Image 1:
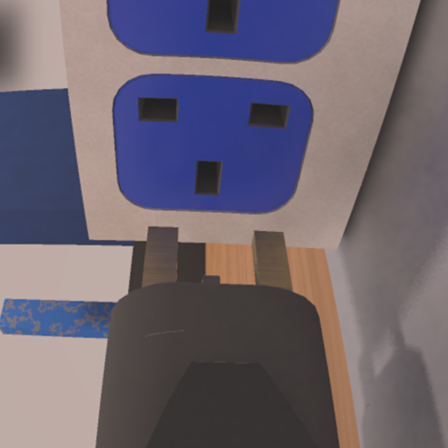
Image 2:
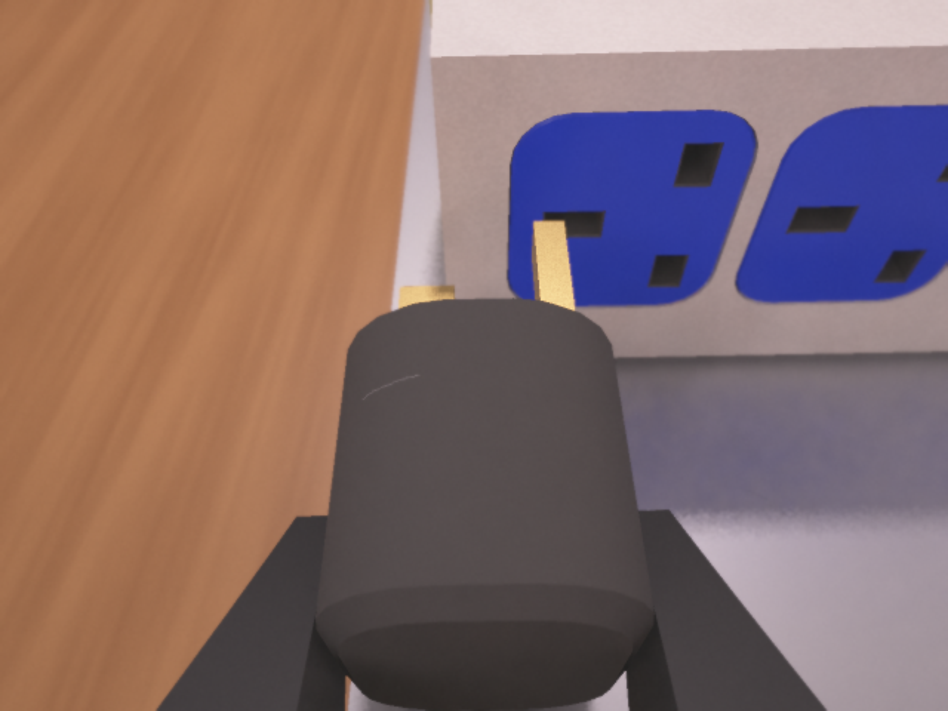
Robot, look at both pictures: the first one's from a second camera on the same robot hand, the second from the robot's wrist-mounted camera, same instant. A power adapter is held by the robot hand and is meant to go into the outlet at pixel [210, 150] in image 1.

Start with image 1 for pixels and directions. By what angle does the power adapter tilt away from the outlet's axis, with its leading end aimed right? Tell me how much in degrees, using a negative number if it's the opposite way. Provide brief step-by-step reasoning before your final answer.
Leading end at [212, 263]
20 mm back along its center line: [213, 338]
If it were straight, that would be at [213, 338]
The difference has a component of 0.0 px left
At about 5.0 px/mm, that's 0.0 / 5.0 = 0.0 mm
Its tail end leans asin(0.0 / 20) = 0° that way
=> 0

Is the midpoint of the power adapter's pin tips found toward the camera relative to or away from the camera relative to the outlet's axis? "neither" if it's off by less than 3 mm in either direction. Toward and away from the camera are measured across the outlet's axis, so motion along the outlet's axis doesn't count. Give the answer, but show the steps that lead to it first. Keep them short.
Image 1: leading end at [212, 263], outlet at [210, 150]
Image 2: leading end at [478, 291], outlet at [620, 223]
Let g be the gap along the axis, d the offset away from image 1's camera, and s the offset to the right in image 1
s ≈ -0.1 mm
In image 1 it looks 25.3 mm out along the axis: 0.57 g + 0.82 d = 25.3
In image 2 it looks 5.1 mm out along the axis: 0.7 g - 0.14 d + 0.7 s = 5.1
Solving: g = 11.9 mm, d = 22.6 mm
=> Away

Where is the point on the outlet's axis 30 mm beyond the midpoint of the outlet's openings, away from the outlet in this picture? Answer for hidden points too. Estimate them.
[213, 253]

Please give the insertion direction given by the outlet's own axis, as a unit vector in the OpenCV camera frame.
[-0.01, -0.80, 0.60]

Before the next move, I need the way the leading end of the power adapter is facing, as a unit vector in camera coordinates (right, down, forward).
[-0.01, -0.80, 0.60]

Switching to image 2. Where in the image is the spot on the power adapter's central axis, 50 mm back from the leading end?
[485, 639]

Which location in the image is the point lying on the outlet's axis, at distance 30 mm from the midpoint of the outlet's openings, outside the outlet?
[651, 381]

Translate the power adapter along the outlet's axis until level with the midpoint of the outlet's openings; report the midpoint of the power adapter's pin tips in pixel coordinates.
[477, 235]

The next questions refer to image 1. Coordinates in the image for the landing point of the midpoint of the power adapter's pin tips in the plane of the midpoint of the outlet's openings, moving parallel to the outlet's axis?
[211, 227]
